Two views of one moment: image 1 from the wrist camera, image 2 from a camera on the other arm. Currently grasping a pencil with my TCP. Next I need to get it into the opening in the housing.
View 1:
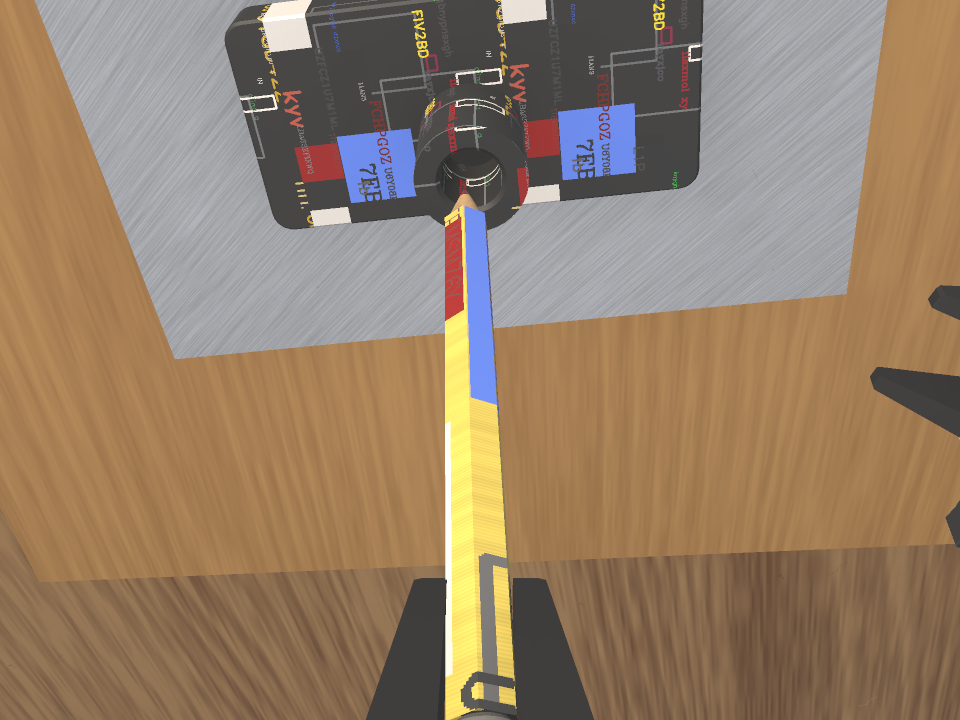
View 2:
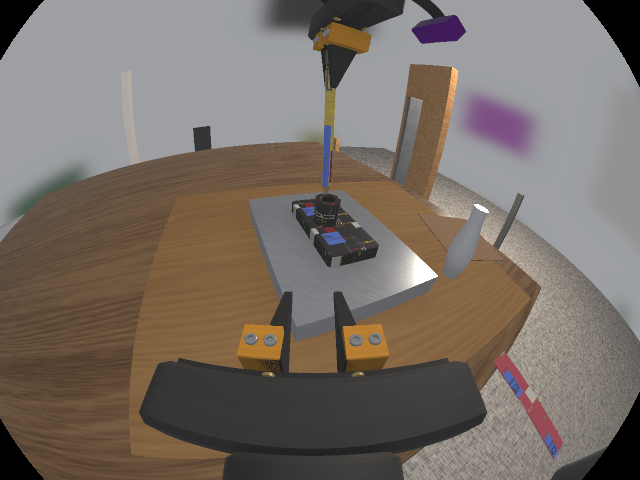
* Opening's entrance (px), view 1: (471, 181)
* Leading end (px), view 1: (464, 191)
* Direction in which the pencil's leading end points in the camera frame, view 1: [-0.03, -0.65, 0.76]
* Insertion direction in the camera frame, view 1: [0.00, -0.59, 0.80]
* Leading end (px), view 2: (325, 197)
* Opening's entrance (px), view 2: (328, 198)
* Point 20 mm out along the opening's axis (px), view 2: (330, 180)
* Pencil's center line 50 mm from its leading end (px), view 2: (328, 150)
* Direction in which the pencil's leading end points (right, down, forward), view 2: [-0.02, 0.78, 0.62]
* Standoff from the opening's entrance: 1.2 mm
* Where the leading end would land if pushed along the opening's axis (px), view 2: (325, 198)
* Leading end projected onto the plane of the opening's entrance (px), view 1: (465, 189)
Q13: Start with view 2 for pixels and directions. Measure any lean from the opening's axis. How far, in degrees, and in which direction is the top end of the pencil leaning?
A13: 3° to the left
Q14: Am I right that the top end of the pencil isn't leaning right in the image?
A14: Yes
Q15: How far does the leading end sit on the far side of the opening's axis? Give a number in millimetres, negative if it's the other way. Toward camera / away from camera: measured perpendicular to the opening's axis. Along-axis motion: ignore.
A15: +0.6
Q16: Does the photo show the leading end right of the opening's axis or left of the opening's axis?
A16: Left
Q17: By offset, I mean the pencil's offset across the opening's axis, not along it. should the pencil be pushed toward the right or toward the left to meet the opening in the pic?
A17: toward the right
